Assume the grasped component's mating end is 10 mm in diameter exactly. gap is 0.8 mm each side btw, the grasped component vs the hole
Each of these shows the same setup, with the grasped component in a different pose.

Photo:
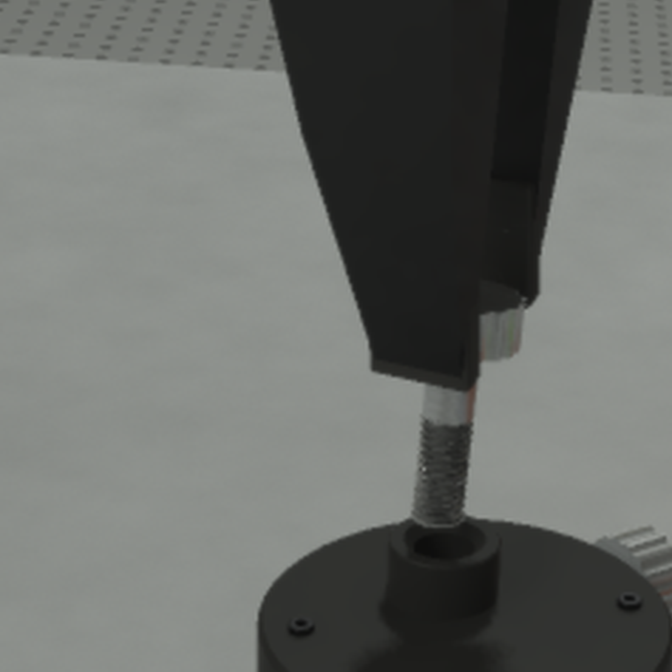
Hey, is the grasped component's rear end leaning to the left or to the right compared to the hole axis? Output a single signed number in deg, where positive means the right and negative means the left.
3
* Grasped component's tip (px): (437, 519)
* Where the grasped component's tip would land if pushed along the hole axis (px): (436, 536)
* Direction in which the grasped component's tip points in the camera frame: [-0.13, 0.95, 0.30]
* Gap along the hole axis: 3.8 mm

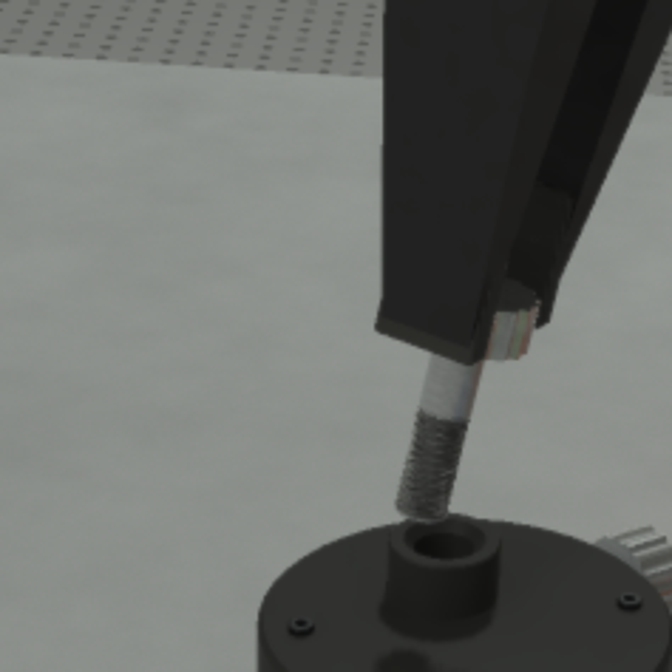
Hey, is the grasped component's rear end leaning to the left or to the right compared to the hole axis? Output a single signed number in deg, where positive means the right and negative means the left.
10
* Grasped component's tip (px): (420, 512)
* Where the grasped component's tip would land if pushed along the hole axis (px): (417, 564)
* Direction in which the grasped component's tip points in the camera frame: [-0.25, 0.92, 0.30]
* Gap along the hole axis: 11.0 mm

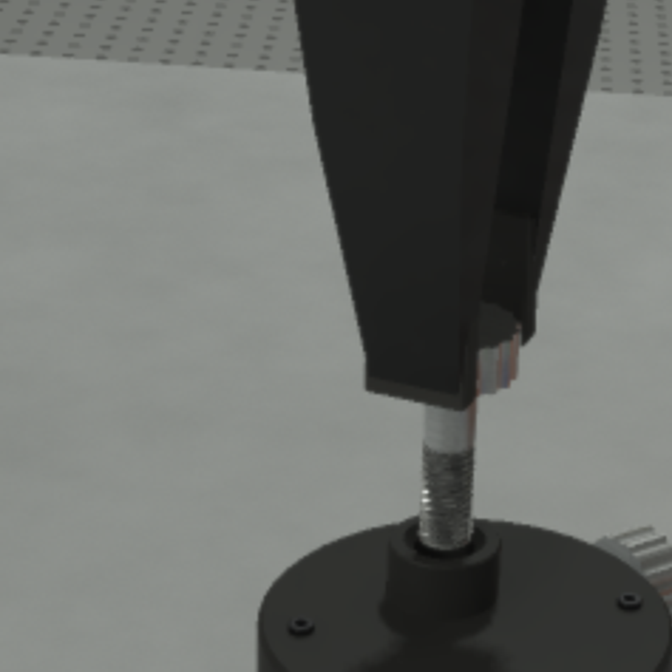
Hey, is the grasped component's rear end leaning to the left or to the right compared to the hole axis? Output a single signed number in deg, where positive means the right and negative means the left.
0
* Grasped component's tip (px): (444, 538)
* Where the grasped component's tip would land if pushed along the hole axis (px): (444, 538)
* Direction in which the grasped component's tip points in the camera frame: [-0.09, 0.90, 0.42]
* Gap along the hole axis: 0.1 mm

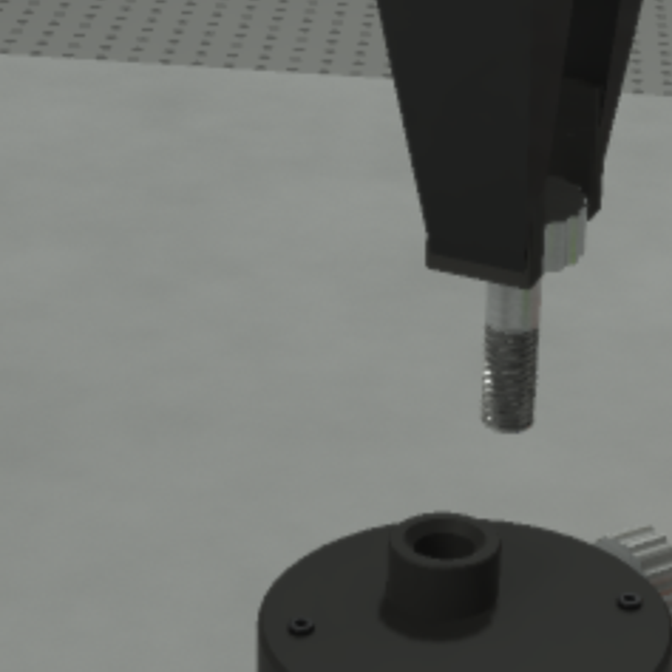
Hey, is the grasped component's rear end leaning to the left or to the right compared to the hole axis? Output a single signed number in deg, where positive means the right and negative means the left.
0
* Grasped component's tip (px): (507, 421)
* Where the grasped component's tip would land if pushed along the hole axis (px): (499, 566)
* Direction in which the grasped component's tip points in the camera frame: [-0.08, 0.88, 0.46]
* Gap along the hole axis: 30.1 mm

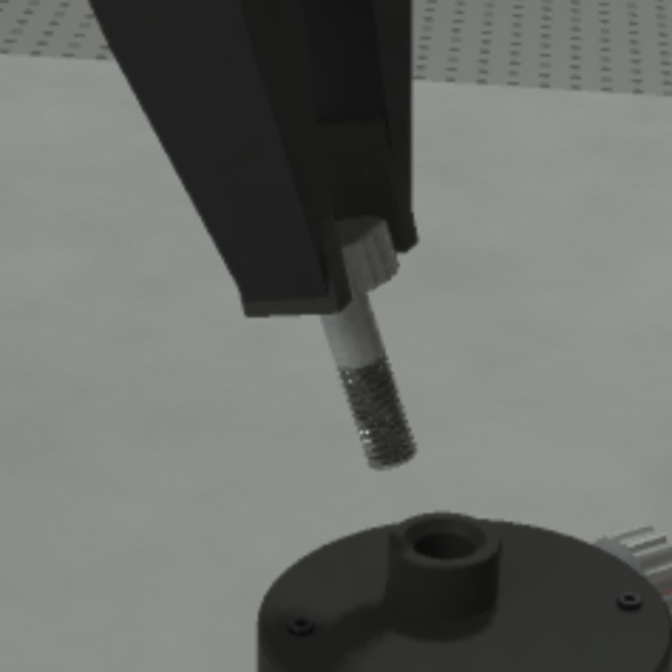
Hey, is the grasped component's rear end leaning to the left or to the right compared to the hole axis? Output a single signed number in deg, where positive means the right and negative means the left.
-19
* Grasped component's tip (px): (393, 459)
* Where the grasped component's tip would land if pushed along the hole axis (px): (391, 520)
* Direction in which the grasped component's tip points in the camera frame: [0.25, 0.92, 0.31]
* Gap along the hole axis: 13.0 mm

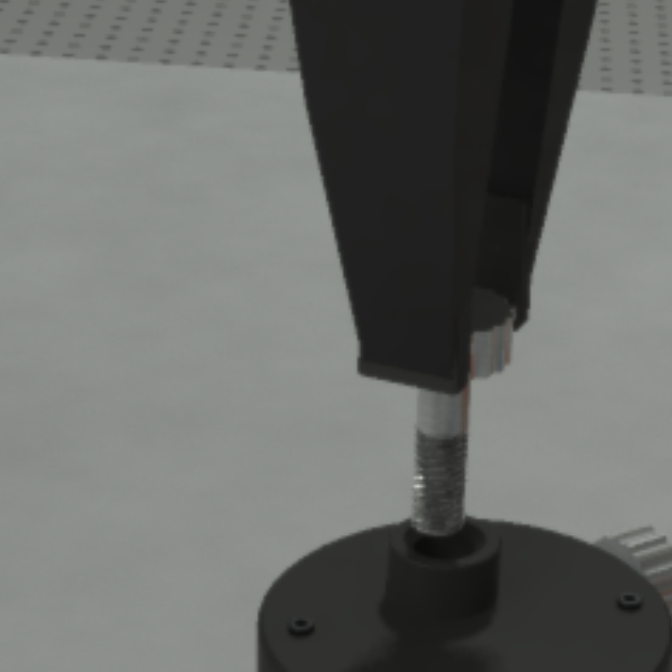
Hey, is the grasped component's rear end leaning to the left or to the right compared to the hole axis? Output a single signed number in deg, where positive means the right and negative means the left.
0
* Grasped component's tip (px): (437, 524)
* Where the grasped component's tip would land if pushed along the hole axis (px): (437, 536)
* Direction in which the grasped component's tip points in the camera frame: [-0.09, 0.91, 0.41]
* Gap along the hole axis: 2.7 mm

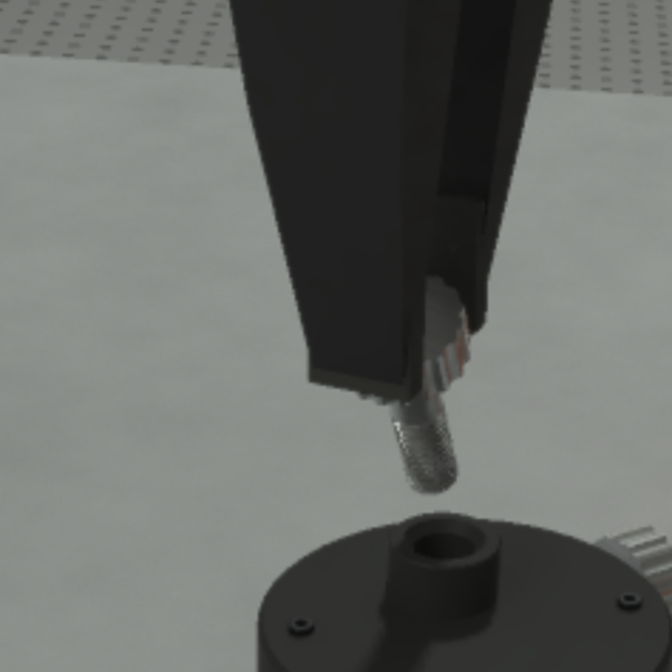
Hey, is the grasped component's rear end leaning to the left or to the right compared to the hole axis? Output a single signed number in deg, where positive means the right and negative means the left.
-10
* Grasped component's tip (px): (432, 475)
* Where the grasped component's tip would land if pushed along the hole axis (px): (430, 525)
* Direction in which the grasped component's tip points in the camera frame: [0.05, 0.65, 0.76]
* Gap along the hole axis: 10.7 mm

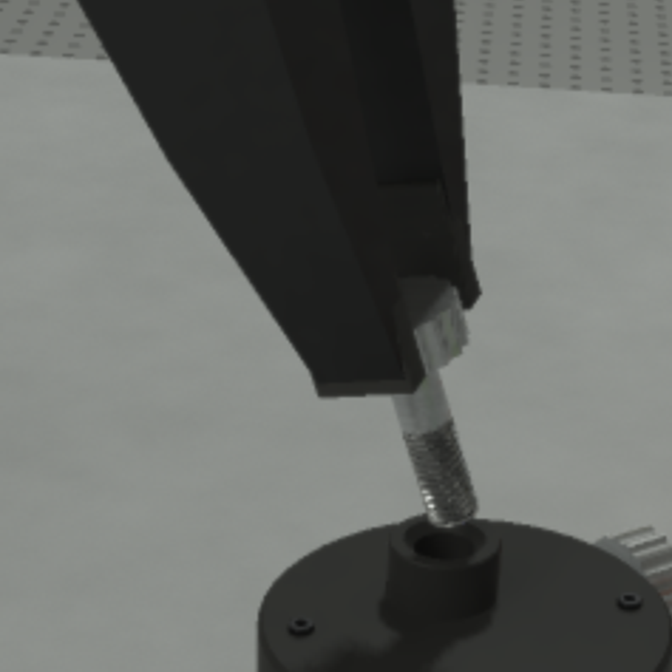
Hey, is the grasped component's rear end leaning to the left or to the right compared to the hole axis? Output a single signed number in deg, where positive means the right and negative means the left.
-17
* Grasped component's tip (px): (454, 514)
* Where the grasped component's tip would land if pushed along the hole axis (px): (453, 540)
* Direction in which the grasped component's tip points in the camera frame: [0.20, 0.86, 0.46]
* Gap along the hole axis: 5.6 mm
